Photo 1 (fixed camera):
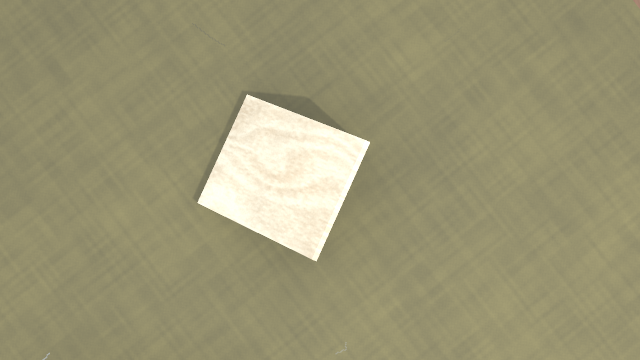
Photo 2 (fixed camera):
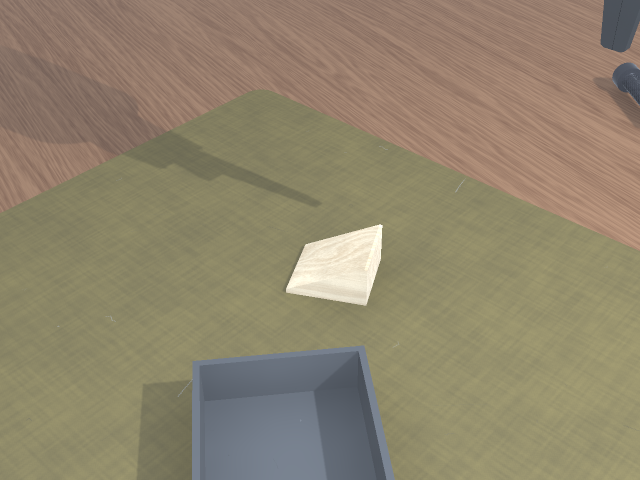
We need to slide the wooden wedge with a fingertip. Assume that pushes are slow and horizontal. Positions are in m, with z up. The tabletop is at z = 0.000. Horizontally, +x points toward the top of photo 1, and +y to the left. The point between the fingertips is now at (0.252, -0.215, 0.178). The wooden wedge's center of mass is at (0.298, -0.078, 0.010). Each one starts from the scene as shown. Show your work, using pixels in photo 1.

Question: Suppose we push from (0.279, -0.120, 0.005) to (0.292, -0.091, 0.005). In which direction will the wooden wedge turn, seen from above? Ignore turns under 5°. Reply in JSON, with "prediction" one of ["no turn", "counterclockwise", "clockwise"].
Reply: Center of mass: (297, 182)
Path: (396, 227) to (327, 196)
The line of the push goes through the center of mass.
That leaves almost no lever to turn it.
Answer: {"prediction": "no turn"}

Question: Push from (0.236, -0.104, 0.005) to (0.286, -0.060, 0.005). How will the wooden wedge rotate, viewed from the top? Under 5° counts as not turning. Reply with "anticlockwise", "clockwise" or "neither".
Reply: Center of mass: (297, 182)
Path: (358, 331) to (254, 209)
Looking along the push, its line passes 0.021 m left of the center of mass.
Pushing on the left turns it clockwise.
Answer: clockwise
